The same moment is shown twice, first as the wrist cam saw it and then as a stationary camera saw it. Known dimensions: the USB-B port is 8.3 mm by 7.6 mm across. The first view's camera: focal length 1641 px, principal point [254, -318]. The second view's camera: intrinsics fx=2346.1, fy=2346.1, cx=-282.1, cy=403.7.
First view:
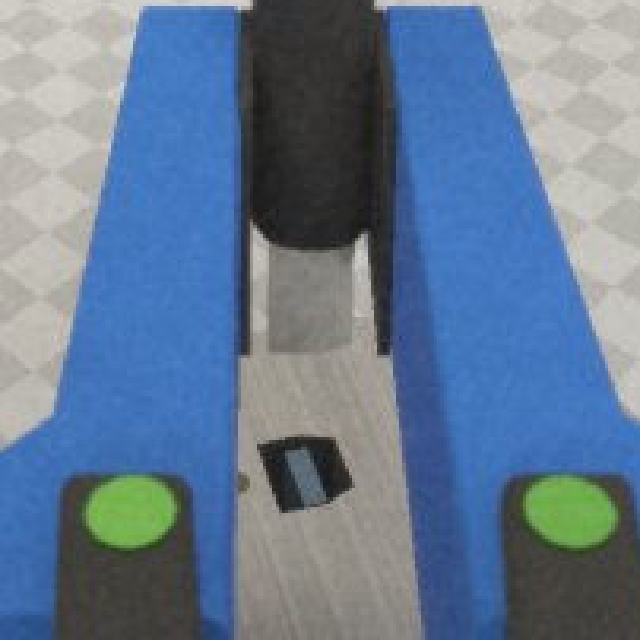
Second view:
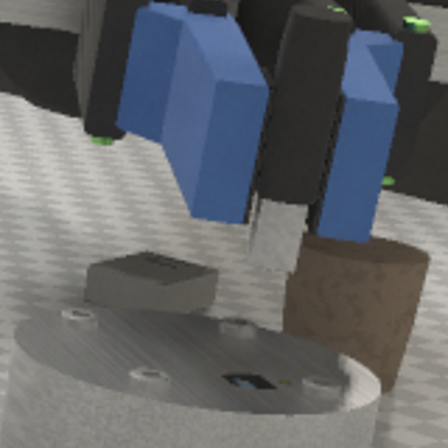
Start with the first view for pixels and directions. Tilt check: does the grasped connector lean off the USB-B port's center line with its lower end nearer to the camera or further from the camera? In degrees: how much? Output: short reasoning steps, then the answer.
If it were straight, the grasped connector would be seen about 47° from end-on
It's seen about 51° from end-on
Its rear end leans 51 - 47 = 4° further from the camera, so its lower end points nearer to the camera
Final answer: Nearer, 4 degrees

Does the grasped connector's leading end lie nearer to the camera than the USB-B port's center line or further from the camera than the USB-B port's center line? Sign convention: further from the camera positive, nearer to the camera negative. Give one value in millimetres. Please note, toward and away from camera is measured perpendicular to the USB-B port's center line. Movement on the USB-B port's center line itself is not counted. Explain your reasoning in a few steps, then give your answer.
The first view: lower end at [309, 324], USB-B port at [306, 470]
The second view: lower end at [269, 263], USB-B port at [247, 381]
Let g be the gap along the axis, d the offset away from the first view's camera, and s the offset to the right in the first view
s ≈ -0.4 mm
In the first view it looks 11.6 mm out along the axis: 0.68 g + 0.73 d = 11.6
In the second view it looks 19.7 mm out along the axis: 0.97 g - 0.26 d - 0.02 s = 19.7
Solving: g = 19.7 mm, d = -2.4 mm
Final answer: -2.4

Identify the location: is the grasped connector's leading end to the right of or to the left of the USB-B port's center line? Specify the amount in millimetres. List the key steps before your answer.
Lower end at [309, 324], USB-B port at [306, 470]
Gap along the axis ≈ 19.8 mm
Pushed straight in, it lands at [301, 491]
Its miss has a component of 3.8 px to the left
Scale that way ≈ 10.69 px/mm
Offset = 3.8 / 10.69 = 0.4 mm
Final answer: Left, 0.4 mm

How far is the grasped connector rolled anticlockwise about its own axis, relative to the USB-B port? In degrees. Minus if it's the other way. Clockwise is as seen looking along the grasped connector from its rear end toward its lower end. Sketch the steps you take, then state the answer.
Across its lower end, its midline runs from [267, 324] to [350, 324]
Matched to the USB-B port, that would run from [269, 332] to [348, 316]
So it's rolled about 16° clockwise
Final answer: -16

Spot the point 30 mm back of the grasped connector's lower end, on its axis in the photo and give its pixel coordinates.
[312, 23]

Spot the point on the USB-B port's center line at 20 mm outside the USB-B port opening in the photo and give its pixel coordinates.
[314, 302]

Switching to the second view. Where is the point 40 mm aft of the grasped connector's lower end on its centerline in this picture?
[318, 26]

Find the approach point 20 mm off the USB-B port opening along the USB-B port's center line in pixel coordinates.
[267, 265]

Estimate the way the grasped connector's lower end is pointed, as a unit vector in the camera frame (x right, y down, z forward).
[-0.11, 0.93, 0.36]

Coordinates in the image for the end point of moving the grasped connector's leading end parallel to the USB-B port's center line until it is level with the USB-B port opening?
[249, 377]
